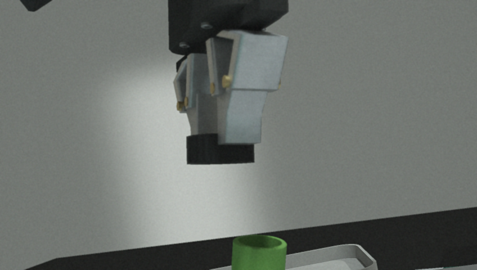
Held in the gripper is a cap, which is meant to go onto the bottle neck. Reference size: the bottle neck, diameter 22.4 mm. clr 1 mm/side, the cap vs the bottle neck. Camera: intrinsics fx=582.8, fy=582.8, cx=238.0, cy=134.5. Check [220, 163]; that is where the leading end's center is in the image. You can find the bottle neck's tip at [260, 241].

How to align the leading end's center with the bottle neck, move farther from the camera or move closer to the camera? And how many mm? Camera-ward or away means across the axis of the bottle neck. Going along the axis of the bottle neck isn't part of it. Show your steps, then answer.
Leading end at [220, 163], bottle neck at [260, 241]
Gap along the axis ≈ 30.5 mm
Pushed straight on, it lands at [216, 233]
Its miss has a component of 4.9 px farther from the camera
Scale that way ≈ 0.62 px/mm
Offset = 4.9 / 0.62 = 7.9 mm
Answer: Closer, 7.9 mm
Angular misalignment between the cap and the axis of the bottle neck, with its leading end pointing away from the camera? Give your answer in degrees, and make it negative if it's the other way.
-9
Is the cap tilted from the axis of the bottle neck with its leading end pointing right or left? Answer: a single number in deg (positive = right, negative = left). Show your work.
Leading end at [220, 163]
10 mm back along its center line: [220, 140]
If it were straight, that would be at [222, 140]
The difference has a component of 2.2 px left
At about 2.35 px/mm, that's 2.2 / 2.35 = 0.9 mm
Its rear end leans asin(0.9 / 10) = 5° that way, so its leading end points right
Answer: 5
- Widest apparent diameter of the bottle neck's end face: 52 px
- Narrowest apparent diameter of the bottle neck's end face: 14 px
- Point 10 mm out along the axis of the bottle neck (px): [261, 217]
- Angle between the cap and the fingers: 0°
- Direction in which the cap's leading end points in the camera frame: [0.03, 1.00, -0.08]
